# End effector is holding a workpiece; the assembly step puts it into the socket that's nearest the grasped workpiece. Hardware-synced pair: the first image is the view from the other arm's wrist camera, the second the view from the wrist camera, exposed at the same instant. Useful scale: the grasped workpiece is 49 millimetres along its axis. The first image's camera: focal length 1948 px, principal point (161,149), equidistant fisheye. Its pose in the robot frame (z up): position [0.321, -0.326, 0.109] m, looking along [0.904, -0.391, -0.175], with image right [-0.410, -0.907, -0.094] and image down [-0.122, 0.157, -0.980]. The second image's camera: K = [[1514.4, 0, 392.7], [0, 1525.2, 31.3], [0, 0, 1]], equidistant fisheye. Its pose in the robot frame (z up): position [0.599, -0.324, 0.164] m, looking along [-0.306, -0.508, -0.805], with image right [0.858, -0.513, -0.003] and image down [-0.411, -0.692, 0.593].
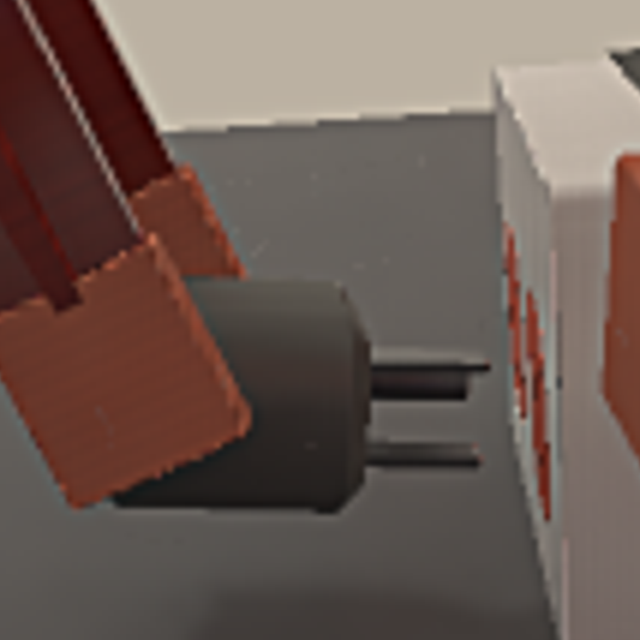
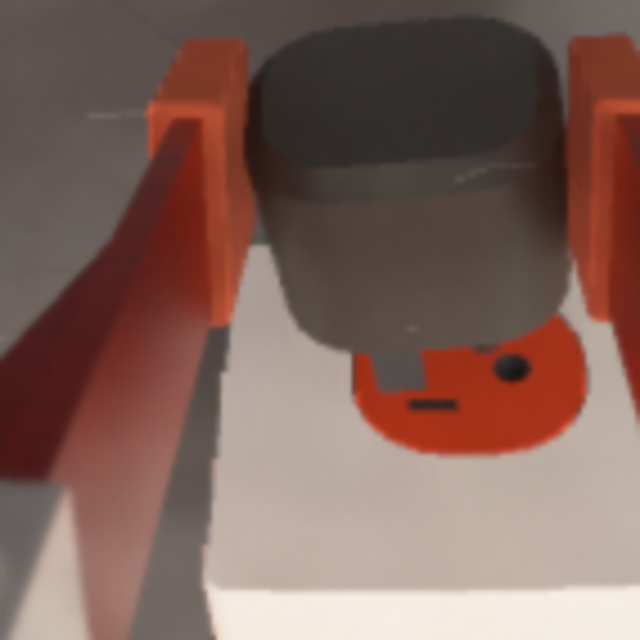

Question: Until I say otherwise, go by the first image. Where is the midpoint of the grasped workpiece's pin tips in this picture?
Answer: (475,397)

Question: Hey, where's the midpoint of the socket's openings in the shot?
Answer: (538,405)

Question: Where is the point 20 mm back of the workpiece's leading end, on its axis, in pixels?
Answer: (323,393)

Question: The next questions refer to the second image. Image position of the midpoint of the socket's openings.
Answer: (469,368)

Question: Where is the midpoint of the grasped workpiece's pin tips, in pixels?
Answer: (441,344)

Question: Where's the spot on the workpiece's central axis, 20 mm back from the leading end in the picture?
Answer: (425,253)

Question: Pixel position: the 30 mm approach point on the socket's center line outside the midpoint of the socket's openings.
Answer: (474,209)

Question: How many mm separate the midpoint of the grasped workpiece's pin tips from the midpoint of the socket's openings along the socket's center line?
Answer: 8.5 mm

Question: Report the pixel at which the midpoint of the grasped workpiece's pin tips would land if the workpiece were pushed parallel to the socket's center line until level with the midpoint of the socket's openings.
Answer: (440,386)

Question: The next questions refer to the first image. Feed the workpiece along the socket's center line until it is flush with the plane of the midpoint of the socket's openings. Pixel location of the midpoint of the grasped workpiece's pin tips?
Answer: (539,392)

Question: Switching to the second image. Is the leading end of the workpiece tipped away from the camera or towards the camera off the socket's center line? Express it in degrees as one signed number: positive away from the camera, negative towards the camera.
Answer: 7.9

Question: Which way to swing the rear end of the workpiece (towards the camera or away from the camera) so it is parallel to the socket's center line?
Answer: Away

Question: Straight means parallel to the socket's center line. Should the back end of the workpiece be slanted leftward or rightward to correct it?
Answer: It should be slanted rightward.

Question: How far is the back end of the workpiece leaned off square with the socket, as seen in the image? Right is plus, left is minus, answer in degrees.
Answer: -5.8°

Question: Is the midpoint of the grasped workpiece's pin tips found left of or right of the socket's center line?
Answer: Left

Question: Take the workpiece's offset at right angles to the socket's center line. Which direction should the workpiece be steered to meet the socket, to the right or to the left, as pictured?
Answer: It should be steered to the right.

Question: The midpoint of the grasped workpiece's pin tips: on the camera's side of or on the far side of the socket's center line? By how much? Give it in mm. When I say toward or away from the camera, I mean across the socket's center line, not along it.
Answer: 3.3 mm to the camera's side

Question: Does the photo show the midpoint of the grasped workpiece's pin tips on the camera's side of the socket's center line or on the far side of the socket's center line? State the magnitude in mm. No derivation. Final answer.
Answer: 3.3 mm to the camera's side
